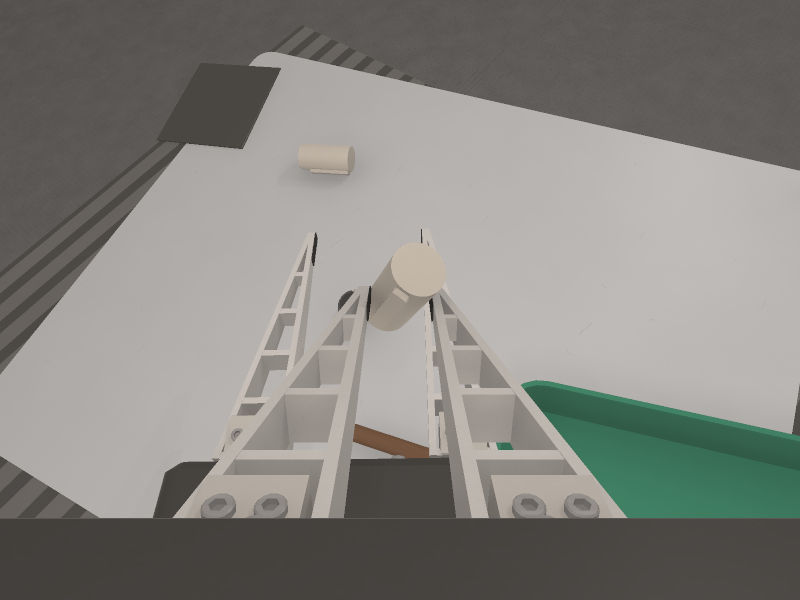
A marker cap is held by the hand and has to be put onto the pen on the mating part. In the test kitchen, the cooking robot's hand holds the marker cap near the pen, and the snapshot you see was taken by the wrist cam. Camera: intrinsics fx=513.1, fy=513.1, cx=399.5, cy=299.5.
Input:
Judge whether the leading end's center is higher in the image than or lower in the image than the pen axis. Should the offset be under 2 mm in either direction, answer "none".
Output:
none
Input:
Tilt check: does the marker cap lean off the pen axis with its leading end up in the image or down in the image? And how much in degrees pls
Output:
down, 17 degrees
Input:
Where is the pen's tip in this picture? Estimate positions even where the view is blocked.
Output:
(353, 305)
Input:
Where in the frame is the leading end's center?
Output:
(386, 308)
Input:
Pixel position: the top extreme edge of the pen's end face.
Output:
(353, 300)
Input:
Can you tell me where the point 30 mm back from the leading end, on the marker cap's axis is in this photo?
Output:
(410, 279)
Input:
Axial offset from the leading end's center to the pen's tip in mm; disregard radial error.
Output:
Can't tell exactly when looking along the axis: roughly 0 to 11 mm. A side view would help.
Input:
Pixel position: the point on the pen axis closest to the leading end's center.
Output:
(353, 304)
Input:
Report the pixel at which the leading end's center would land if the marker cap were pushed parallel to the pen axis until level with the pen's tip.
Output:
(385, 308)
